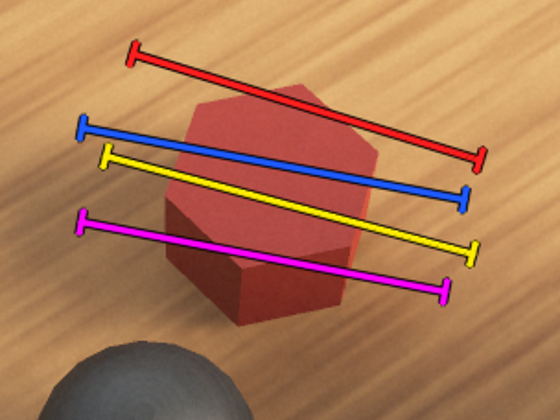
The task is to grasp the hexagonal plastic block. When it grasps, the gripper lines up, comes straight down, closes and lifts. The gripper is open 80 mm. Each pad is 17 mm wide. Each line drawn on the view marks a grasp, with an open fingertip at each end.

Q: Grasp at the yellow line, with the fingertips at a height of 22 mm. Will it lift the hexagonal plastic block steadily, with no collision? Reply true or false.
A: true
